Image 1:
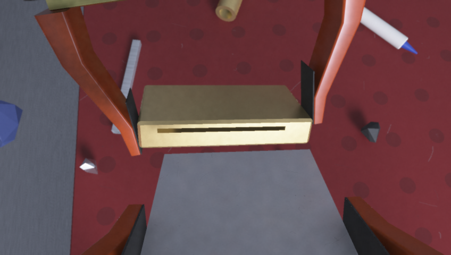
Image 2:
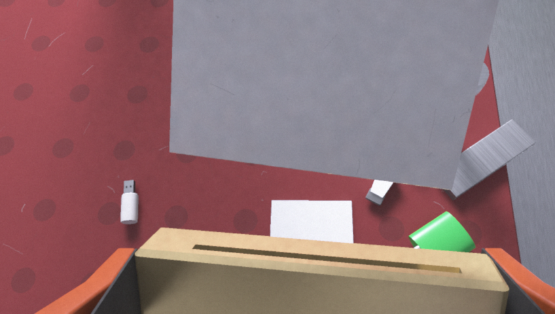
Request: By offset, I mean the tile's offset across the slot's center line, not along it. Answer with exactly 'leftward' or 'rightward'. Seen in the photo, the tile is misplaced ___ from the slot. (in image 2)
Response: leftward

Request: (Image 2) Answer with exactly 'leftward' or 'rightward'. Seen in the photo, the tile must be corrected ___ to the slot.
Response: rightward

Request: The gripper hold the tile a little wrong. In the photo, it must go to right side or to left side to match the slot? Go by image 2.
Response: Right side

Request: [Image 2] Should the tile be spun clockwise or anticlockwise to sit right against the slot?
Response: clockwise

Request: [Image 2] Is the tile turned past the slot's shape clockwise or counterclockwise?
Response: counterclockwise

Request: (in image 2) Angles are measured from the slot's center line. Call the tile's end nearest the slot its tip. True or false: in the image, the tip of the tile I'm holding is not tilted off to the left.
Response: False

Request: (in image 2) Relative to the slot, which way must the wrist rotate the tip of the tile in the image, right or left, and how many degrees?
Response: Right, 6 degrees
